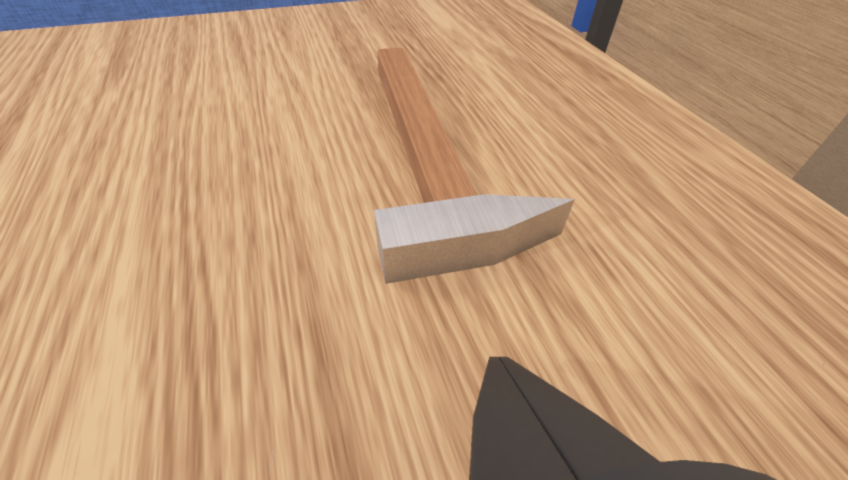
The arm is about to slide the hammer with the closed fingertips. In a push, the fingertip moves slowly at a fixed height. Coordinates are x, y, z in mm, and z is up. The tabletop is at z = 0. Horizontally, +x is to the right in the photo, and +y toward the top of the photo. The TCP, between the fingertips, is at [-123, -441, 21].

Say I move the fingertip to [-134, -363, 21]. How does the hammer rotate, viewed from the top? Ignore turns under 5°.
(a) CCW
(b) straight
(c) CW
b

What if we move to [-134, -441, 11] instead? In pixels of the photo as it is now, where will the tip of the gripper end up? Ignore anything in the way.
[464, 373]

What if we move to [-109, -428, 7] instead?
[520, 347]

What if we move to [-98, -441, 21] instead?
[564, 361]
